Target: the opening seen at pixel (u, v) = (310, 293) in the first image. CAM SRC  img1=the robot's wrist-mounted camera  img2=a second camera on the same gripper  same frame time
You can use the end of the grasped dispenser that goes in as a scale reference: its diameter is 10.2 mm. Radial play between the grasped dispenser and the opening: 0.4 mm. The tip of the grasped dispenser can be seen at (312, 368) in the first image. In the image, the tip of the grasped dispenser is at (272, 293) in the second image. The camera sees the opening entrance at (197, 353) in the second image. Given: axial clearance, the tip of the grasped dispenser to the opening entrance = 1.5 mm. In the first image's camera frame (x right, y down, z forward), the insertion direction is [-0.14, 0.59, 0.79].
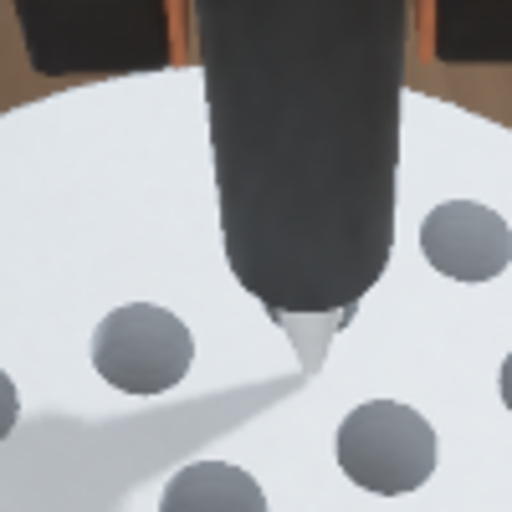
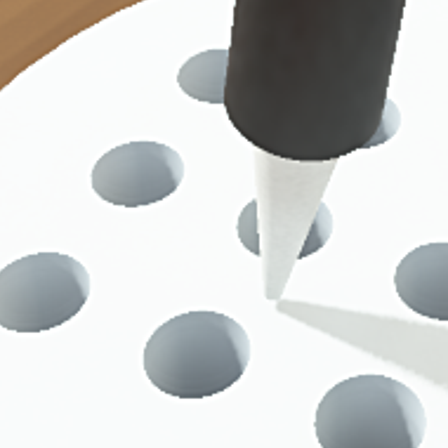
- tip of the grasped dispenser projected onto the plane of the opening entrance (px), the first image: (310, 374)
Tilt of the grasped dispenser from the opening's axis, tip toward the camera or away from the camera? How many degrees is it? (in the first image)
away, 4.4°
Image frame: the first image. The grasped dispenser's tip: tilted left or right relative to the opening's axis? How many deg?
right, 7.3°
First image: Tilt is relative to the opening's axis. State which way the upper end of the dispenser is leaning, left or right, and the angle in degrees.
Left, 7.3 degrees
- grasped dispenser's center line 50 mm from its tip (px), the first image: (304, 108)
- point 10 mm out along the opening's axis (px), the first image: (322, 246)
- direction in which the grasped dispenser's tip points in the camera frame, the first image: [0.00, 0.56, 0.83]
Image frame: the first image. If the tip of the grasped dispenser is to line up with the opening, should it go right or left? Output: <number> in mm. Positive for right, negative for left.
-2
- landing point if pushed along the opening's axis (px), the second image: (273, 302)
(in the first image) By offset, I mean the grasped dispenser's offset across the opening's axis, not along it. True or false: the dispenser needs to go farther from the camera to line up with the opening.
True
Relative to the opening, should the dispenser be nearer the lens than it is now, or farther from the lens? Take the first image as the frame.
Farther
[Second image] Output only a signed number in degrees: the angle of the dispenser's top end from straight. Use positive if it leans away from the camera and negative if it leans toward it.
-5.3
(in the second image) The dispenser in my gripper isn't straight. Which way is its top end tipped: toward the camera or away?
Toward the camera.
